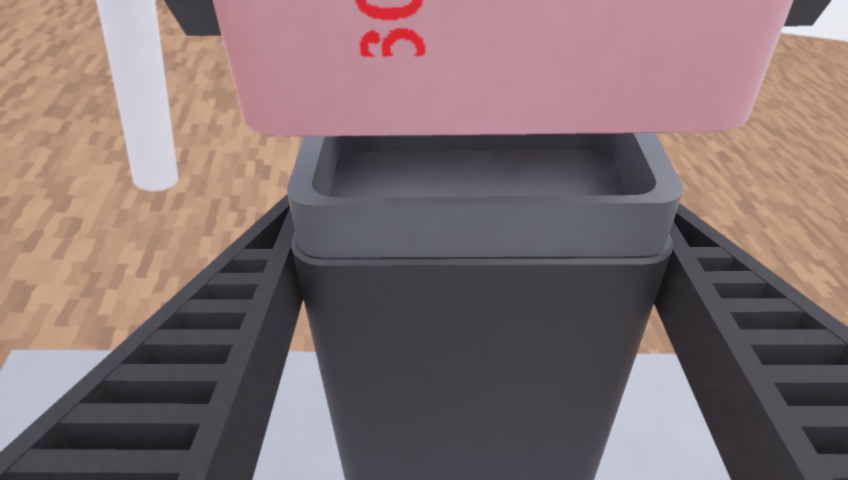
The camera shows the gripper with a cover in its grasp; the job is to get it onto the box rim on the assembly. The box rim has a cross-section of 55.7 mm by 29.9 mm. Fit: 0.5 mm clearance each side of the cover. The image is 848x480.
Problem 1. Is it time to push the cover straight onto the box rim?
No. Shift the cover 1 mm left and 6 mm away from the camera. Then push it straight on.
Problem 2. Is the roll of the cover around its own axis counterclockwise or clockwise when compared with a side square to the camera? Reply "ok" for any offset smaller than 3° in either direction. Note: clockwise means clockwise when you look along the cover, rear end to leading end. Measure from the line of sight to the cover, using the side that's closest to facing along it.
counterclockwise
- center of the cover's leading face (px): (486,70)
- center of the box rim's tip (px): (478,145)
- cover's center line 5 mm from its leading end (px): (488,33)
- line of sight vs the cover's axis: 65°
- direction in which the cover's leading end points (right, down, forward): [0.02, 0.76, 0.65]
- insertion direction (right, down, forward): [0.02, 0.76, 0.65]
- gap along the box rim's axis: 15 mm
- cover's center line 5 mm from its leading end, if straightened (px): (488,33)
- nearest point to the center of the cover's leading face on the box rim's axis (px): (482,53)
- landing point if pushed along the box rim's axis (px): (481,165)
